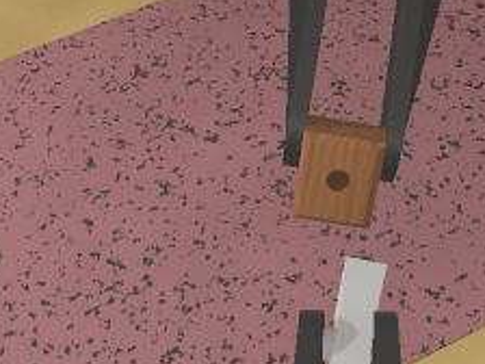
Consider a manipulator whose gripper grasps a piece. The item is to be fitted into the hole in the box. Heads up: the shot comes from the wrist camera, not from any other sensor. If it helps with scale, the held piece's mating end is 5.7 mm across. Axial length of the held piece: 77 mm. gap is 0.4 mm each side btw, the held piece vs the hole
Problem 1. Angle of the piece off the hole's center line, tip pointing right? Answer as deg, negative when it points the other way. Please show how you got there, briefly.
Tip at (364, 262)
30 mm back along its center line: (355, 321)
If it were straight, that would be at (366, 324)
The difference has a component of 10.8 px left
At about 4.32 px/mm, that's 10.8 / 4.32 = 2.5 mm
Its back end leans asin(2.5 / 30) = 5° that way, so its tip points right
So: 5

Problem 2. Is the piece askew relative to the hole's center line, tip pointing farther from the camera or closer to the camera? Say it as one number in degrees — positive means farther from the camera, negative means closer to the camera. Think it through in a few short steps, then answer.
If it were straight, the piece would be seen about 28° from end-on
It's seen about 28° from end-on
Its back end leans 28 - 28 = 0°
So: 0

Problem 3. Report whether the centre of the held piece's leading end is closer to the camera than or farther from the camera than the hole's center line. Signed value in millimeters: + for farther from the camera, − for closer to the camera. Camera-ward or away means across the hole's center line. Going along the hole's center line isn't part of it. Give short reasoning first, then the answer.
Tip at (364, 262), hole at (338, 180)
Gap along the axis ≈ 11.5 mm
Pushed straight in, it lands at (364, 243)
Its miss has a component of 62.3 px farther from the camera
Scale that way ≈ 3.27 px/mm
Offset = 62.3 / 3.27 = 19.1 mm
So: 19.1

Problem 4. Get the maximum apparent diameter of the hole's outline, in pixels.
24

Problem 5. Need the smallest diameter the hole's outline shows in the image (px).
22

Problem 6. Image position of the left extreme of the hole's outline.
(326, 180)

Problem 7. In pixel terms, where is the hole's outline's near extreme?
(338, 169)

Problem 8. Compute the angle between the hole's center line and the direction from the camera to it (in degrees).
22

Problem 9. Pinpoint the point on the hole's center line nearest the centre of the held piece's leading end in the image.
(337, 197)
